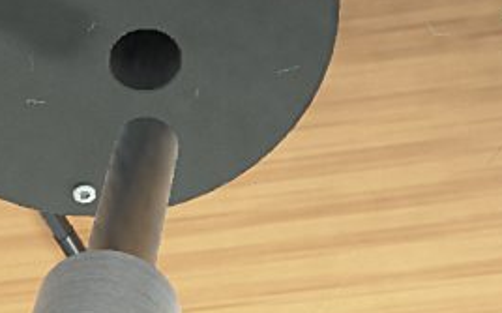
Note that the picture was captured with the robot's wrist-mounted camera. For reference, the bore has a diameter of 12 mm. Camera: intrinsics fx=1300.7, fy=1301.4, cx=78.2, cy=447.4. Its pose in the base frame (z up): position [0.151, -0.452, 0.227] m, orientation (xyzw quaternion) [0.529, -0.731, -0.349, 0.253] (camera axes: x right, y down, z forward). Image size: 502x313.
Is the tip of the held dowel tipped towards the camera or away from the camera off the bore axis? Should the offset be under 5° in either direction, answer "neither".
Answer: away
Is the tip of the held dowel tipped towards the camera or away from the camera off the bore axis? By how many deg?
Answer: away, 9°
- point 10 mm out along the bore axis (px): (146, 97)
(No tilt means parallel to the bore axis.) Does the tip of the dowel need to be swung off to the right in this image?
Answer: No.
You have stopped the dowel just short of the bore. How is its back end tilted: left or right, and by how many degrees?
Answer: Left, 8°
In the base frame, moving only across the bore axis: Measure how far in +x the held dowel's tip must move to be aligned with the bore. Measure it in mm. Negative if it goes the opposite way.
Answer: 3
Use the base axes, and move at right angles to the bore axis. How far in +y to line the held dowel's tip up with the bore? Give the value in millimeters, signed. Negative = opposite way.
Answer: -1
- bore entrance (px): (144, 61)
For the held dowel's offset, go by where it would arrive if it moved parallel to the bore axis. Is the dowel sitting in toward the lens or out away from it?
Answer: out
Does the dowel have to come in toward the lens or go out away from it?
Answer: in
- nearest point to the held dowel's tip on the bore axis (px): (148, 126)
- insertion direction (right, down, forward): [0.00, -0.78, 0.63]
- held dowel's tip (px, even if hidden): (147, 143)
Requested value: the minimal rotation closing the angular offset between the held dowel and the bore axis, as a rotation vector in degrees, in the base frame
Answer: [6, -11, 0]
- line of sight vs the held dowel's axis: 30°
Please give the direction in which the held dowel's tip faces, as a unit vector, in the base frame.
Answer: [-0.19, -0.10, -0.98]
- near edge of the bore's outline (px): (143, 30)
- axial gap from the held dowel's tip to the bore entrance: 17 mm
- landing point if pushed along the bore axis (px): (143, 78)
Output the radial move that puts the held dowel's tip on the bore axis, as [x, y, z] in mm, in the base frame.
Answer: [3.2, -1.1, 0.0]
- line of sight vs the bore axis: 35°
